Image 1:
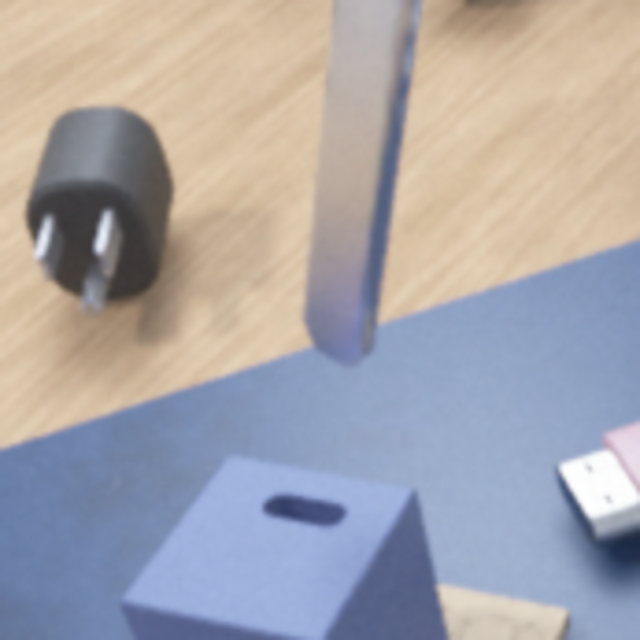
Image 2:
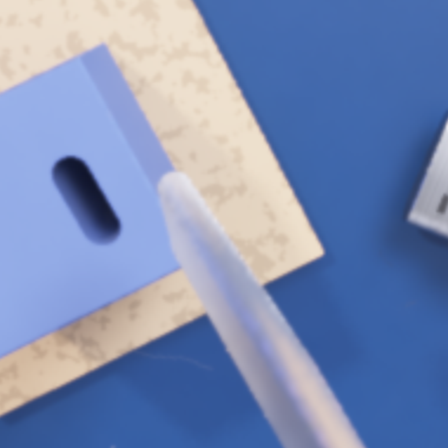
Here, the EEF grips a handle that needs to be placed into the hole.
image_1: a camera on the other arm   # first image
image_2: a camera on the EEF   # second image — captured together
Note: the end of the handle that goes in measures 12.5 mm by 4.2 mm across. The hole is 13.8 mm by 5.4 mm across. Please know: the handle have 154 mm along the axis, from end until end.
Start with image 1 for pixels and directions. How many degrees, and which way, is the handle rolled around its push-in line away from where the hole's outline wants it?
15° clockwise.
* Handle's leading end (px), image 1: [334, 354]
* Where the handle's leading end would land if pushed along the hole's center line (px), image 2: [181, 182]
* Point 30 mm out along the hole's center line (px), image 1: [256, 349]
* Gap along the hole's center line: 0.0203 m
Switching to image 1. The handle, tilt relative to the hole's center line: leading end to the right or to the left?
Left
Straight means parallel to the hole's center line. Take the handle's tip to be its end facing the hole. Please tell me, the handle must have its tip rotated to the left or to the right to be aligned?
To the right.
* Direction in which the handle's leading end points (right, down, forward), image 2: [-0.42, -0.43, 0.80]
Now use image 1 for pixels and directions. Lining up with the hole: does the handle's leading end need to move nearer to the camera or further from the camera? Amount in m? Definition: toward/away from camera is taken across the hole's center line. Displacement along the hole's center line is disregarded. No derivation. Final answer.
0.0085 m nearer
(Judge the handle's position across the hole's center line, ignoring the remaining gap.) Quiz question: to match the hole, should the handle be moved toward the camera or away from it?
Toward it
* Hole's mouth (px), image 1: [304, 510]
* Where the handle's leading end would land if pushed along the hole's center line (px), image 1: [361, 459]
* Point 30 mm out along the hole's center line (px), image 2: [61, 242]
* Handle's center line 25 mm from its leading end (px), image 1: [352, 204]
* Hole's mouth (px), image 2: [86, 201]
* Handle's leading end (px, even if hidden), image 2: [175, 207]
